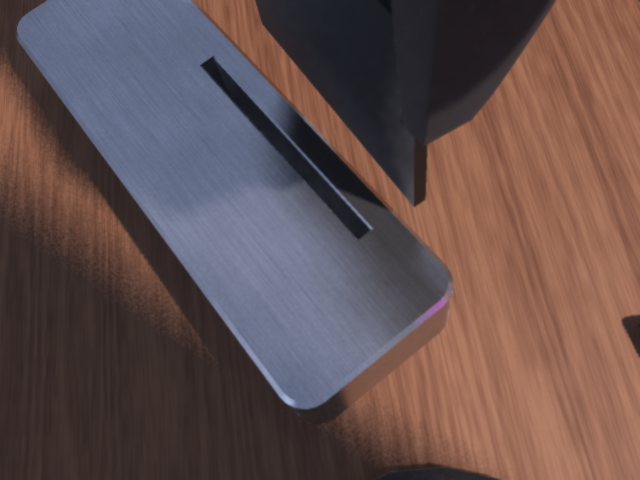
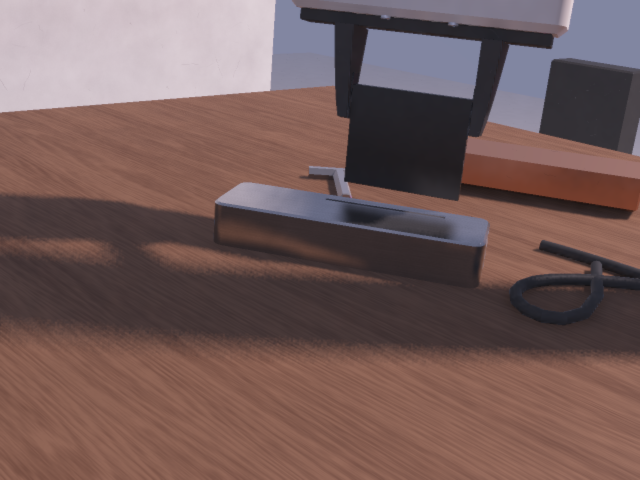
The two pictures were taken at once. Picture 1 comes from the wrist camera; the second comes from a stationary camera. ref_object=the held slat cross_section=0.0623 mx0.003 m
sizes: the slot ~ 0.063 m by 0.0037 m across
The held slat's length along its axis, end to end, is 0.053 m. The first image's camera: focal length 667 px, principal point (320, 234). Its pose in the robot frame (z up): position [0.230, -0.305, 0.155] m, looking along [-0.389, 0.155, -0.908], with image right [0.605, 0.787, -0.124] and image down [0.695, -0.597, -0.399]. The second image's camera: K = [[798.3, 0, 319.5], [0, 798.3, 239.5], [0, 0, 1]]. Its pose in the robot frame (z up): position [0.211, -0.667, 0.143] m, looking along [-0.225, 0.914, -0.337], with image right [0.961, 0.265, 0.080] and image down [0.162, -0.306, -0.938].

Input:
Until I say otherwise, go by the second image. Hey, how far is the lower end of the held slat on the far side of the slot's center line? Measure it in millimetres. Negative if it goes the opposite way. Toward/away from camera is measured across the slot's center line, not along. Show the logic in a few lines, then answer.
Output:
The second image: bottom at (400, 190), slot at (384, 207)
The first image: bottom at (337, 105), slot at (279, 140)
Let g be the gap along the axis, d the offset away from the second image's camera, and s the offset to the right in the second image
s ≈ 7.3 mm
In the second image it looks 9.8 mm out along the axis: 0.96 g + 0.29 d = 9.8
In the first image it looks 15.0 mm across the axis (right is positive): 0.88 d + 0.48 s = 15.0
Solving: g = 6.3 mm, d = 13.1 mm
So: 13.1

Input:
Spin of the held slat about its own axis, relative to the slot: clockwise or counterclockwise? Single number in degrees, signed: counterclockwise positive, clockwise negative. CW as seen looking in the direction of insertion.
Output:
-4
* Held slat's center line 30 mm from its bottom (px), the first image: (320, 13)
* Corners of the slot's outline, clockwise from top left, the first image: (201, 65), (213, 57), (370, 228), (357, 238)
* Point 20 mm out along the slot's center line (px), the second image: (388, 170)
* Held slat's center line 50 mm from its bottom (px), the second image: (411, 96)
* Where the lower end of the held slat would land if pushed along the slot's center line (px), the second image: (398, 202)
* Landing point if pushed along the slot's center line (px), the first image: (340, 120)

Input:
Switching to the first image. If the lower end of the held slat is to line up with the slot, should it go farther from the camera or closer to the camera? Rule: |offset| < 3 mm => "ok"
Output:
ok

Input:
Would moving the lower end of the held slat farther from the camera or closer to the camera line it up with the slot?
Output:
Closer
